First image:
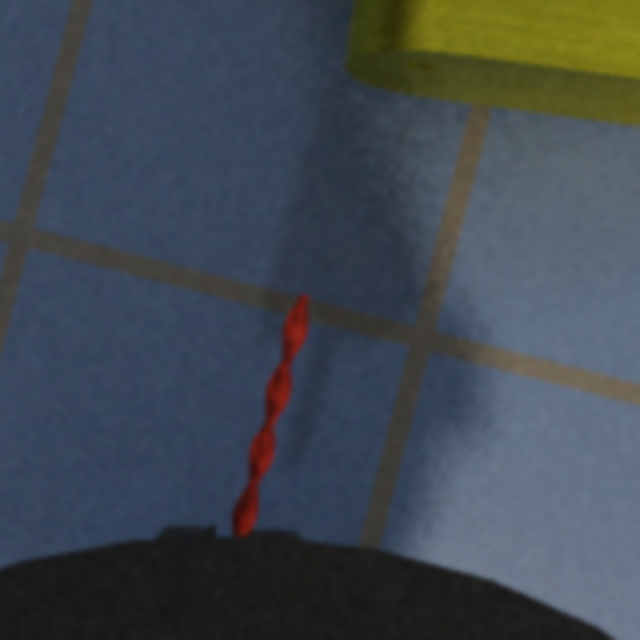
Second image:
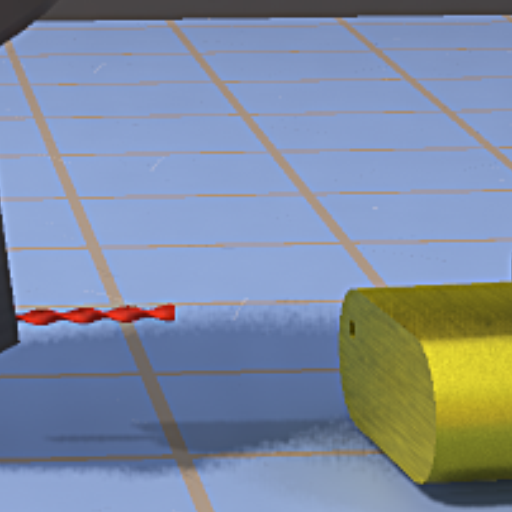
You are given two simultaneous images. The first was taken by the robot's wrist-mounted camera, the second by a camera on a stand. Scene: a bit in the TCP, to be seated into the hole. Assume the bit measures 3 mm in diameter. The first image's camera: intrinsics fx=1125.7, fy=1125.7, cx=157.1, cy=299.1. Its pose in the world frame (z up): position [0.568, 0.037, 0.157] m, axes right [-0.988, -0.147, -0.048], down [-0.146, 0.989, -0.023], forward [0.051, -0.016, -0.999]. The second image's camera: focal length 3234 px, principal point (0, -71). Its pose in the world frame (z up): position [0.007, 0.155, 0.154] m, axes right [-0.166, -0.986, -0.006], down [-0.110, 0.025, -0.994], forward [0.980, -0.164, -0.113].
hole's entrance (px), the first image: (421, 65)
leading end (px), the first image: (304, 295)
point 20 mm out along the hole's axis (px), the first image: (398, 228)
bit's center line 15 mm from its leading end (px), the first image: (271, 416)
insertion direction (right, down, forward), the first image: [0.15, -0.99, 0.02]
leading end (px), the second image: (174, 312)
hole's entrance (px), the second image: (352, 328)
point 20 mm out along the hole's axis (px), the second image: (241, 333)
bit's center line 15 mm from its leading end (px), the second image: (90, 315)
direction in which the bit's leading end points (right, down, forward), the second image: [1.00, -0.03, 0.04]
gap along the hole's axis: 30 mm
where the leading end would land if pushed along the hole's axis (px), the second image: (336, 305)
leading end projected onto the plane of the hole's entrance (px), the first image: (340, 50)

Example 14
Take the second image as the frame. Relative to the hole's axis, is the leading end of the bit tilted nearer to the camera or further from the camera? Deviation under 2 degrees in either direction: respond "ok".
nearer

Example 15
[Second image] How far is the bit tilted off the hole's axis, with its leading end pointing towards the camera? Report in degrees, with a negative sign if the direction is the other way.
+7

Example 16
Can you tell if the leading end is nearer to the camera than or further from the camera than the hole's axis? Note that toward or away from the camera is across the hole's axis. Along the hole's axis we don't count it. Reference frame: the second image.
further

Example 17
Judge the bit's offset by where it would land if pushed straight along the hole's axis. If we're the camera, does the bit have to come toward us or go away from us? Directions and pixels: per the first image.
away from us
